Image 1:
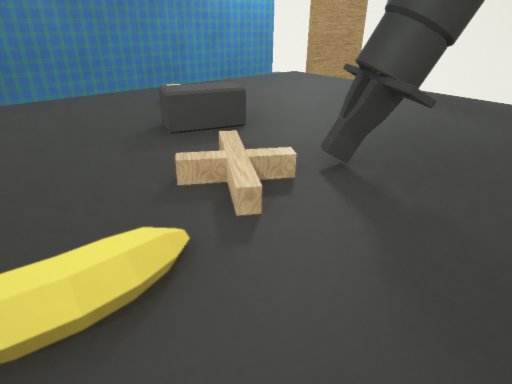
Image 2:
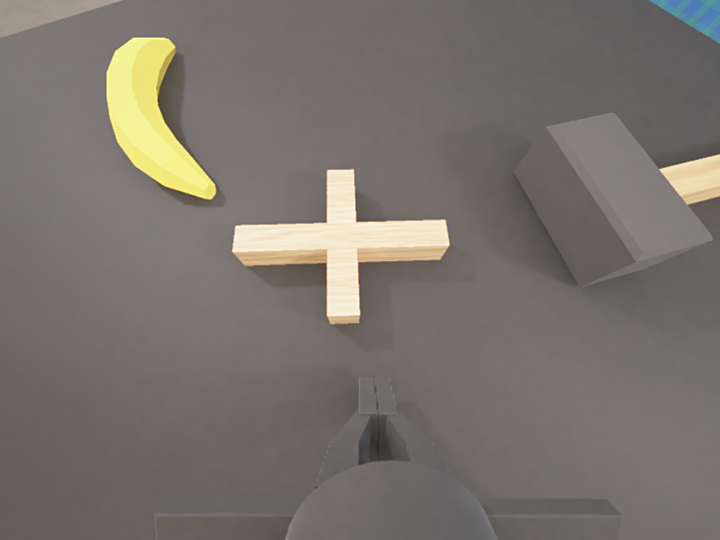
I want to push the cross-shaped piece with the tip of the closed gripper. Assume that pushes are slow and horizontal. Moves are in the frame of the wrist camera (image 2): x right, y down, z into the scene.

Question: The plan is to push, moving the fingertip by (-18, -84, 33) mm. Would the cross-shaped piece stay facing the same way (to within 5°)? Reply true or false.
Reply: true
